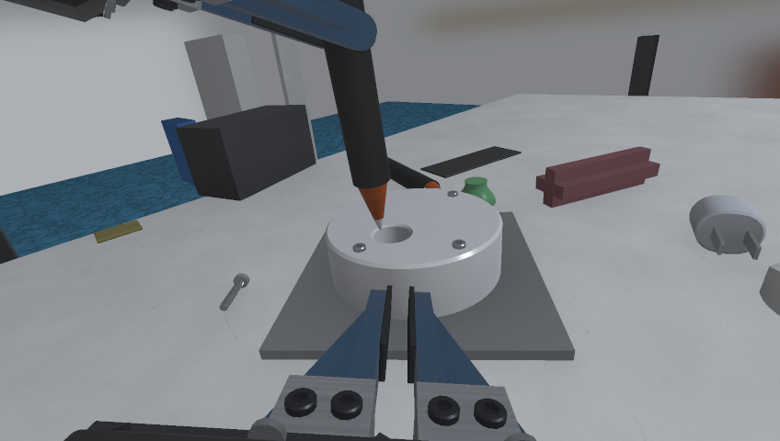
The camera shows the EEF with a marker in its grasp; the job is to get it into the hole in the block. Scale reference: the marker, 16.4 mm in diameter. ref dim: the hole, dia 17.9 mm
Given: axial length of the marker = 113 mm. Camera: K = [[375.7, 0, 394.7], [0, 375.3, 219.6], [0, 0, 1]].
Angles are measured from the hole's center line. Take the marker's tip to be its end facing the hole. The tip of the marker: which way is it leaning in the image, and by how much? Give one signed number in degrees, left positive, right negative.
-3°

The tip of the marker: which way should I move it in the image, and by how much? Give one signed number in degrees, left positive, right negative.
3°

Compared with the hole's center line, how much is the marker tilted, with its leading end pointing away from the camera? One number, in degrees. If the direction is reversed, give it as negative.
+6

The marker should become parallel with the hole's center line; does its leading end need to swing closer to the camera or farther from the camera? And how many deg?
closer, 6 degrees

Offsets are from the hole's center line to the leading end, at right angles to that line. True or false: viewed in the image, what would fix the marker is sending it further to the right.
True
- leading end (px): (380, 228)
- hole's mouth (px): (391, 233)
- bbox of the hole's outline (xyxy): [372, 224, 410, 242]
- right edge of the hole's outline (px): (410, 230)
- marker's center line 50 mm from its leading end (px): (361, 122)
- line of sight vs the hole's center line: 63 degrees
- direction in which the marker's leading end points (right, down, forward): [0.13, 0.85, 0.51]
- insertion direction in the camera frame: [0.09, 0.90, 0.43]
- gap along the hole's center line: 3 mm
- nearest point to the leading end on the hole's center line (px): (391, 227)
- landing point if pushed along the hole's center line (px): (381, 234)
